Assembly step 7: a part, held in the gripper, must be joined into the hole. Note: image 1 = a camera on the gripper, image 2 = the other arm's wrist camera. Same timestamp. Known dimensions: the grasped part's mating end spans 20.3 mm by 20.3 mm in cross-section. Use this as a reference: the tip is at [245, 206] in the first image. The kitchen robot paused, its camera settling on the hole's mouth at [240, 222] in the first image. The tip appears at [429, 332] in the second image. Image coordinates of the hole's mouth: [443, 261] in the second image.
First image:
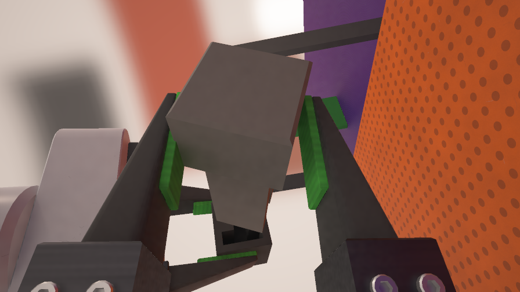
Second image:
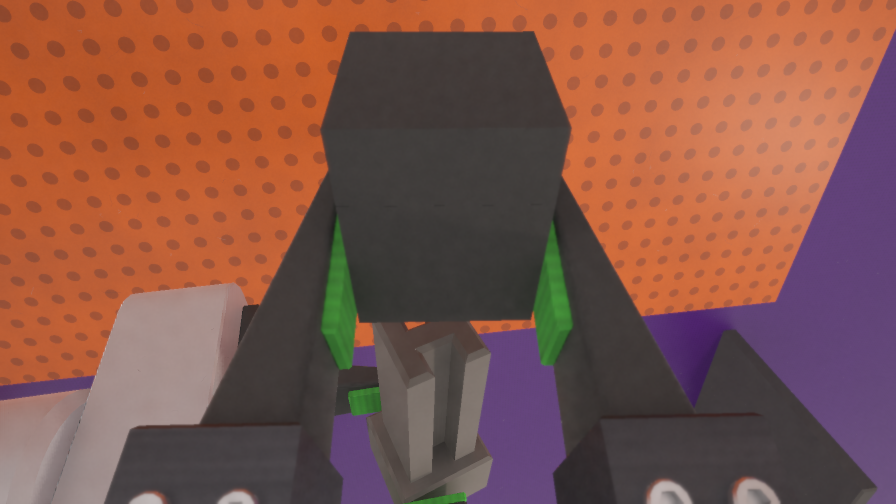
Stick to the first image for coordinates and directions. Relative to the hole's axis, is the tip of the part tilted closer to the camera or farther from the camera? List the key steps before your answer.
Tip at [245, 206]
50 mm back along its center line: [246, 141]
If it were straight, that would be at [248, 137]
The difference has a component of 4.4 px closer to the camera
At about 2.54 px/mm, that's 4.4 / 2.54 = 1.7 mm
Its tail end leans asin(1.7 / 50) = 2° that way, so its tip points farther from the camera
=> Farther
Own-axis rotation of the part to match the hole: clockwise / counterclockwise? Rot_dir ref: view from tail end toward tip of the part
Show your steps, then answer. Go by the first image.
Across its tip, its midline runs from [227, 201] to [265, 211]
Matched to the hole, that would run from [226, 209] to [265, 203]
So it's rolled about 26° clockwise
=> Counterclockwise
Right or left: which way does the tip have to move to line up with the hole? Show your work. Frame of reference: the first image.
Tip at [245, 206], hole at [240, 222]
Gap along the axis ≈ 25.1 mm
Pushed straight in, it lands at [245, 227]
Its miss has a component of 4.7 px right
Scale that way ≈ 1.91 px/mm
Offset = 4.7 / 1.91 = 2.5 mm
=> Left
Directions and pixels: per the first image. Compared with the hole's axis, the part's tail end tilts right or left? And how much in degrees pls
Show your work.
Tip at [245, 206]
50 mm back along its center line: [246, 141]
If it were straight, that would be at [248, 137]
The difference has a component of 2.7 px left
At about 3.25 px/mm, that's 2.7 / 3.25 = 0.8 mm
Its tail end leans asin(0.8 / 50) = 1° that way, so its tip points right
=> 1° left
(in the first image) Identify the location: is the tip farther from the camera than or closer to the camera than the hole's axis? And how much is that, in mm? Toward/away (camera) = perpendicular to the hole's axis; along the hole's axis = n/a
2.6 mm closer
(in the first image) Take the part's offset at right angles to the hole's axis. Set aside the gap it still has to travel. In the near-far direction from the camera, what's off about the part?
It's too near the camera.
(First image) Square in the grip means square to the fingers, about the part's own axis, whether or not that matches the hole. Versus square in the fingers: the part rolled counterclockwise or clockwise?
Clockwise
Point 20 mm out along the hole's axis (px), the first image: [240, 205]
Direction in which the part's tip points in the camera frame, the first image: [-0.04, 0.57, 0.82]
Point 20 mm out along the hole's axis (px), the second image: [443, 325]
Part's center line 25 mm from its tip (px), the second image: [428, 390]
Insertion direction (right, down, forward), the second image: [0.01, -0.71, -0.71]
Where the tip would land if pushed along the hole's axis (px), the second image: [427, 254]
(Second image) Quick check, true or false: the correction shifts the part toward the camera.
True
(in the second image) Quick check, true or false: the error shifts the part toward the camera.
False
